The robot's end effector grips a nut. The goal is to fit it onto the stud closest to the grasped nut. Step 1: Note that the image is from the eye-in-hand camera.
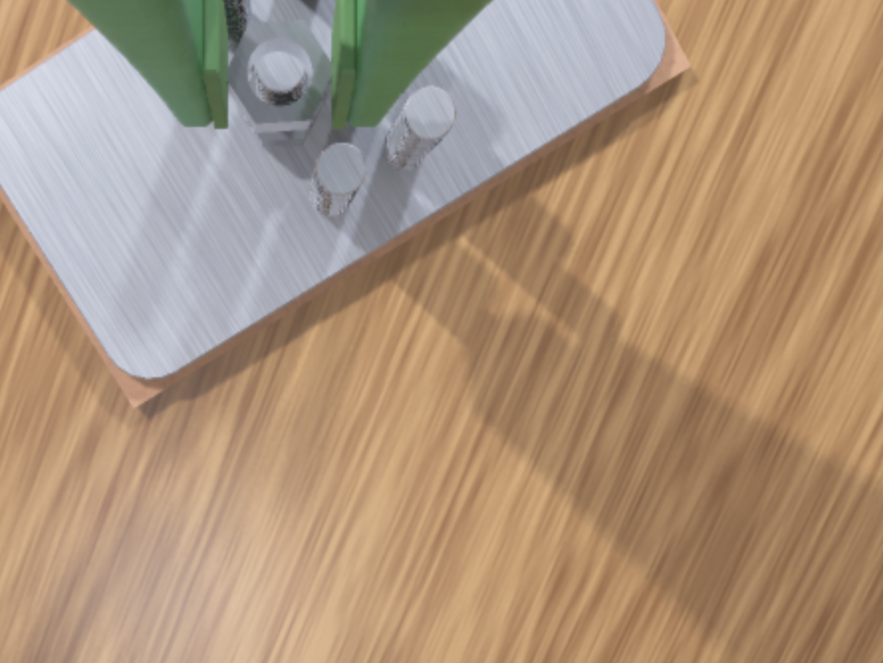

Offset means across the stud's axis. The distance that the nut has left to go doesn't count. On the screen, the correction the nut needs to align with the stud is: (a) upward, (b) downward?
(a) upward
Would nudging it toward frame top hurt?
No
